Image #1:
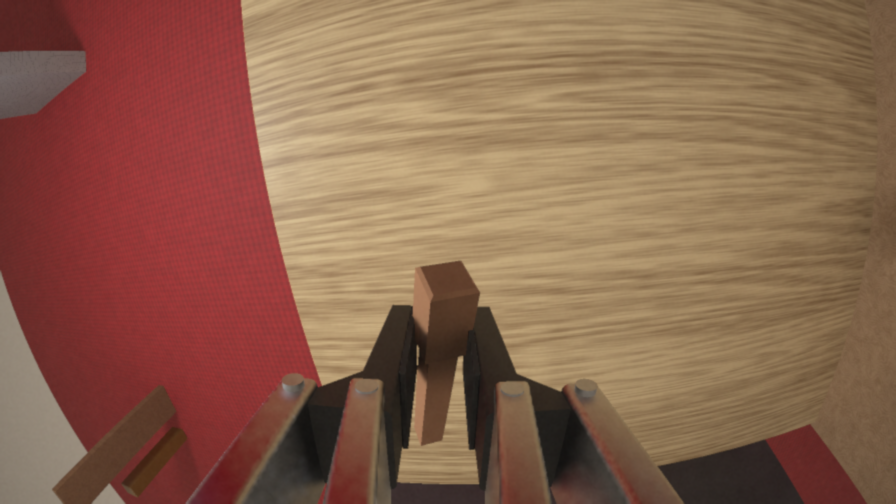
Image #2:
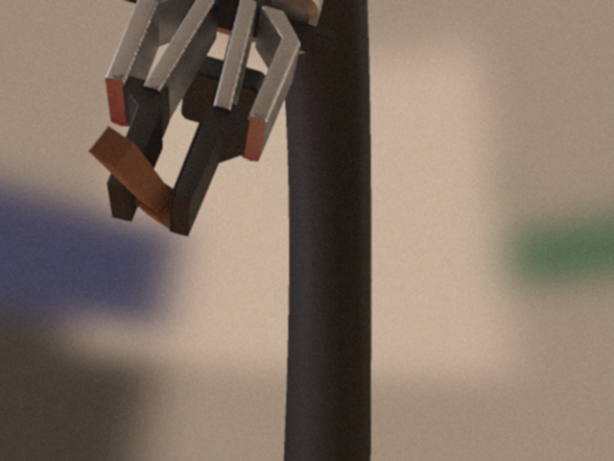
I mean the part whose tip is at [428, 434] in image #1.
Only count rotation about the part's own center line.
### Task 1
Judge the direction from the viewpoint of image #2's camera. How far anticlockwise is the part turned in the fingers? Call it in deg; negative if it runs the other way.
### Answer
-20
